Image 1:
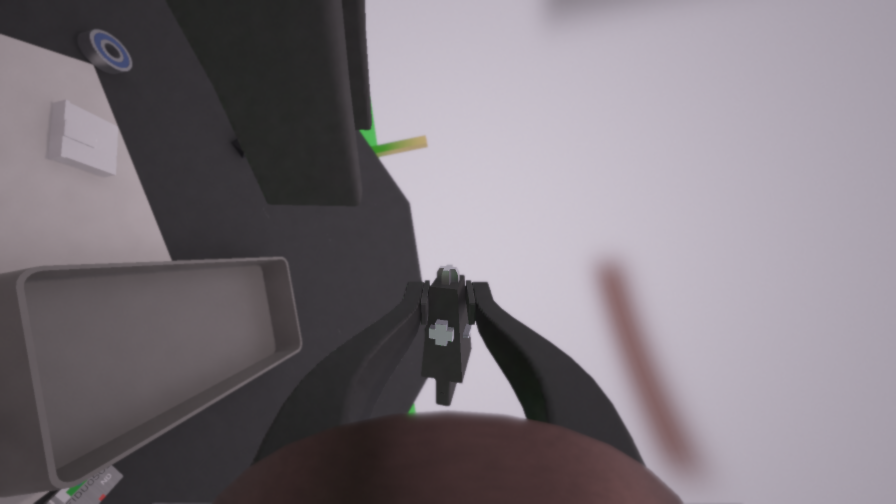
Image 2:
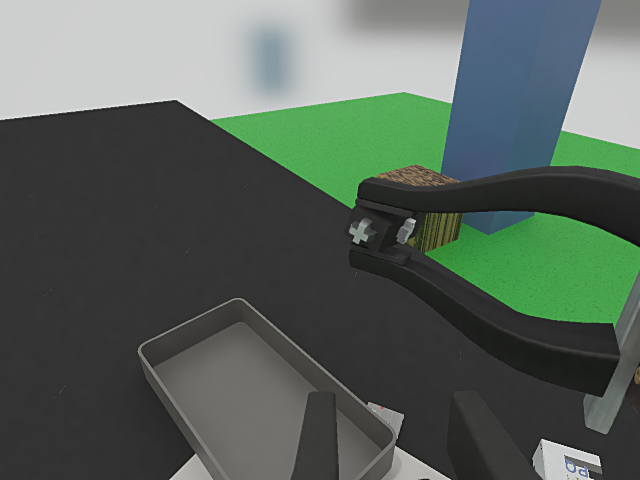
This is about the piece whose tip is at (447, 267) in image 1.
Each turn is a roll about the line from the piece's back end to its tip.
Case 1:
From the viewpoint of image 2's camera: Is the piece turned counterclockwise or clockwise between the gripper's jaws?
Clockwise

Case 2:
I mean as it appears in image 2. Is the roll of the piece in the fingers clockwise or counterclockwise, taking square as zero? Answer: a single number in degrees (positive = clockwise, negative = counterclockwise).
14
